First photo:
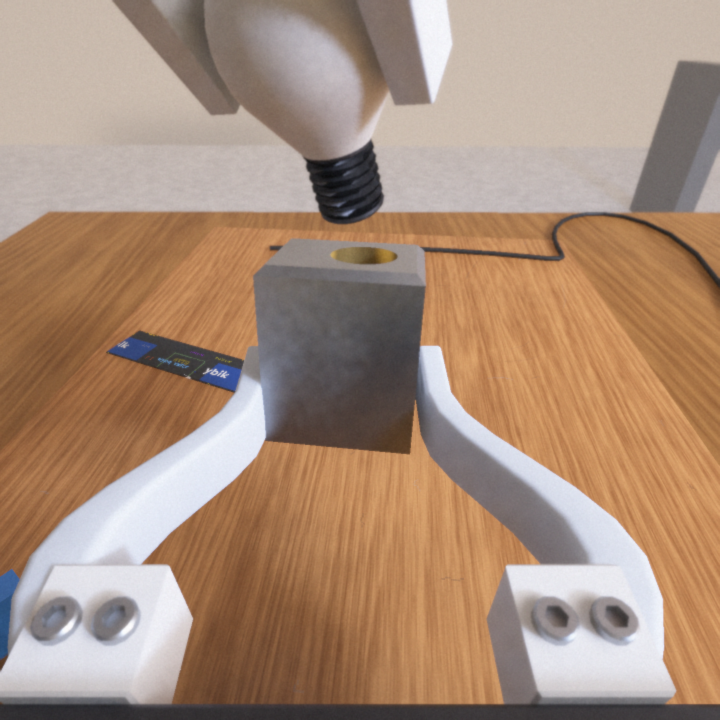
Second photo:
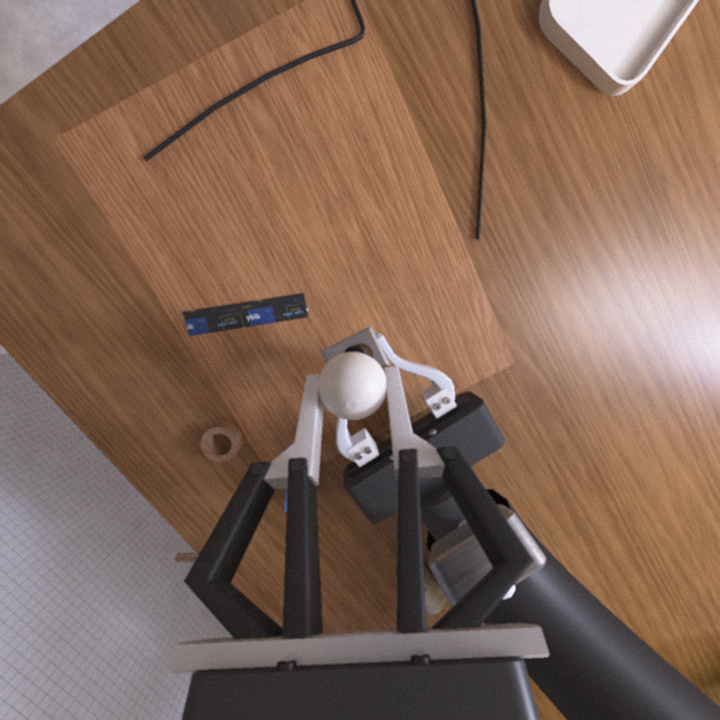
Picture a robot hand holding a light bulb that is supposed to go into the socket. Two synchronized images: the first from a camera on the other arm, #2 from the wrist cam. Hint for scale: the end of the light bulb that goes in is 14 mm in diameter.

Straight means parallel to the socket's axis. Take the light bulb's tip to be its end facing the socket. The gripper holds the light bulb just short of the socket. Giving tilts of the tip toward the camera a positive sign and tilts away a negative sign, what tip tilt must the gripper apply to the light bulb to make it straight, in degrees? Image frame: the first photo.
+21°

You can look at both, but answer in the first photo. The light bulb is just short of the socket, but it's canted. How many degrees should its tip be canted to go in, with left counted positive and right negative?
+14°

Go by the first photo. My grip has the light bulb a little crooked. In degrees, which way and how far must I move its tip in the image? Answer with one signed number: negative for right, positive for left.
14°

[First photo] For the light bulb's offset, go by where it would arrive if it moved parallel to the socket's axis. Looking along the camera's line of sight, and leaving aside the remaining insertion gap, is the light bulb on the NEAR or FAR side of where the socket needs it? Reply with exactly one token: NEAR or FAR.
FAR

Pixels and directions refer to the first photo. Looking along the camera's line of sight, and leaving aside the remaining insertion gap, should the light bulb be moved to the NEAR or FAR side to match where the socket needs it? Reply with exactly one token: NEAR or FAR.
NEAR

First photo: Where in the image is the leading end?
(352, 206)

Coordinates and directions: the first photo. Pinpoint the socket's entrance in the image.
(364, 255)

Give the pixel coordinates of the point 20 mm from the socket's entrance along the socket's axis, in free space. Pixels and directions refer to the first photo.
(367, 154)

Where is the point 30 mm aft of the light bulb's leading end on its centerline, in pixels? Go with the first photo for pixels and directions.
(311, 45)

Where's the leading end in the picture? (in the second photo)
(355, 356)

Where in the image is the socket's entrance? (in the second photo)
(360, 355)

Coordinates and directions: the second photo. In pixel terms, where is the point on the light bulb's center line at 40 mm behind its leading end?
(352, 394)

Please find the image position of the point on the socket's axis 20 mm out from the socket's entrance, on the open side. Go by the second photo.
(360, 355)

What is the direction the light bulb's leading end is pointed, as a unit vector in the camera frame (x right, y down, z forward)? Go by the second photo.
[0.00, -0.47, 0.88]

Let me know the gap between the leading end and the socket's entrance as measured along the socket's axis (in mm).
9.8 mm

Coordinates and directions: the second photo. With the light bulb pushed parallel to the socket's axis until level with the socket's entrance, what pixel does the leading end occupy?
(355, 356)

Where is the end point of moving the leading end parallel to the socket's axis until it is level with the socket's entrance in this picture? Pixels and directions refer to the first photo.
(351, 253)

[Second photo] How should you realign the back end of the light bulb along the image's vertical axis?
Tilt it up

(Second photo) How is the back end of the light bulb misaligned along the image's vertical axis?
Tilted down
